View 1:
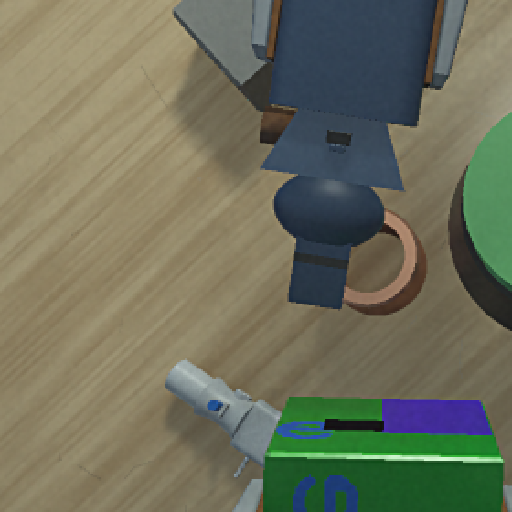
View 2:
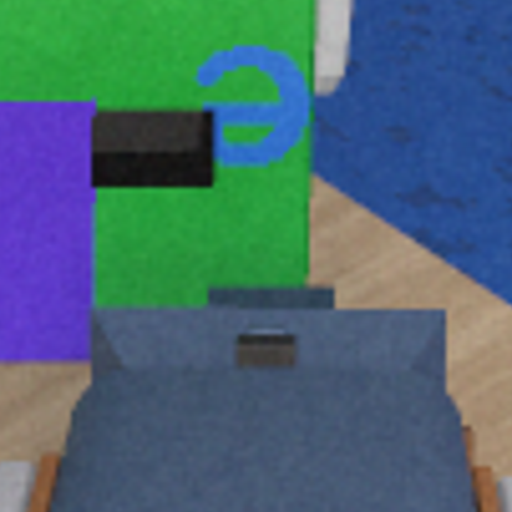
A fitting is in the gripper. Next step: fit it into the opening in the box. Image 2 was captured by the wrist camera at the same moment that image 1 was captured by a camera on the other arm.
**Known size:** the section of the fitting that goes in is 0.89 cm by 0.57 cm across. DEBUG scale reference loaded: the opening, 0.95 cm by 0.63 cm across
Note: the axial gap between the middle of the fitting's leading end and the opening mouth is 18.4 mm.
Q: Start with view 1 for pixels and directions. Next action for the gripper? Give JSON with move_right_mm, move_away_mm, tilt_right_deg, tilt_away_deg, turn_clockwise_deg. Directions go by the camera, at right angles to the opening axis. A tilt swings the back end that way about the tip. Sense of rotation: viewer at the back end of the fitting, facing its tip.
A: {"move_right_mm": 6.6, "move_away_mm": -8.1, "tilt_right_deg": -8, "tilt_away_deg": 1, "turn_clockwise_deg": 1}
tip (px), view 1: (315, 302)
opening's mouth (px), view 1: (353, 424)
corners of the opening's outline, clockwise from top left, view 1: (325, 418), (383, 420), (383, 431), (322, 429)
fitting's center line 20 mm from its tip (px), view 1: (333, 183)
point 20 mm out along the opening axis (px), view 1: (356, 301)
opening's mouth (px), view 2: (153, 148)
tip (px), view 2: (270, 323)
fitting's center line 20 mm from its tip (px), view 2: (267, 425)
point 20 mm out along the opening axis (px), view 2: (177, 227)
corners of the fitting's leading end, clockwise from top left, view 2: (211, 286), (330, 287), (330, 359), (211, 358)
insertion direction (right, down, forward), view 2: [-0.13, -0.19, 0.97]
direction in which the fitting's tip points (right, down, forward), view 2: [0.01, -0.18, 0.98]
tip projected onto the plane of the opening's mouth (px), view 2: (241, 243)
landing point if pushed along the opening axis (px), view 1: (313, 411)
